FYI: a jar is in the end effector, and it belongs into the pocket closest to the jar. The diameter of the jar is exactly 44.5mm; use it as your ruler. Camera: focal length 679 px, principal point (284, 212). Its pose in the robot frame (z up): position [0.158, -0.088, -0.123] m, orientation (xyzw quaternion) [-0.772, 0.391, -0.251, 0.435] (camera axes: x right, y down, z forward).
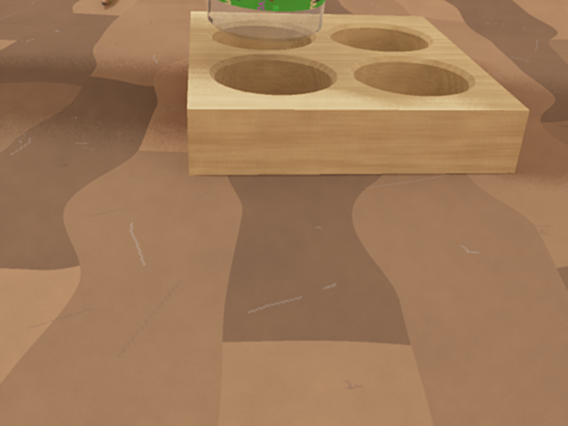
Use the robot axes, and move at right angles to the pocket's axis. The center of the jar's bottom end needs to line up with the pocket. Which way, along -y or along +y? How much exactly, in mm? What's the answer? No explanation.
6.5 mm -y
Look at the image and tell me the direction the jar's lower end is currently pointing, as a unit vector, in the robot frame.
[0.01, 0.05, -1.00]
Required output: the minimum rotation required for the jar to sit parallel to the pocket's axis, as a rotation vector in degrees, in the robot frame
[-3, 0, 0]
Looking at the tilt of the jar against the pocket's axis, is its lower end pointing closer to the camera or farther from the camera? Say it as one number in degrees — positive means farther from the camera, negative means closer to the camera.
2.0
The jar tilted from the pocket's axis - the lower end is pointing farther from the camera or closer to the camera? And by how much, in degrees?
2.0° farther
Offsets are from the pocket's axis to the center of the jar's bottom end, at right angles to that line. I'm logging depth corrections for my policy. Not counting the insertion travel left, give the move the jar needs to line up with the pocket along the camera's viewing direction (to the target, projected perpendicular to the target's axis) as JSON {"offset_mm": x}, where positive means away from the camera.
{"offset_mm": -5.3}
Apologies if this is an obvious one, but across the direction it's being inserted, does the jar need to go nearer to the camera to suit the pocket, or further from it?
nearer
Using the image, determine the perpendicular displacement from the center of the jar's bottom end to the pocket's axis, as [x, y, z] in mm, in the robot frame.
[-1.9, -6.5, 0.0]
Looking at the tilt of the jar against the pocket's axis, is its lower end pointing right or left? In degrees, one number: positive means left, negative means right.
2.1
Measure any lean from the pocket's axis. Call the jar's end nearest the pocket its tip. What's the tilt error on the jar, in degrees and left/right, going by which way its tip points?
2.1° left
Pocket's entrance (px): (273, 73)
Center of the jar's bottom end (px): (264, 25)
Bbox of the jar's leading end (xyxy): [212, 10, 316, 42]
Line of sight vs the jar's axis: 73.6°
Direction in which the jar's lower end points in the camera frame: [-0.08, 0.85, 0.53]
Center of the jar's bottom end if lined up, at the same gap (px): (275, 29)
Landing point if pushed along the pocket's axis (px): (263, 68)
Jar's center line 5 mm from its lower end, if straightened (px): (265, 12)
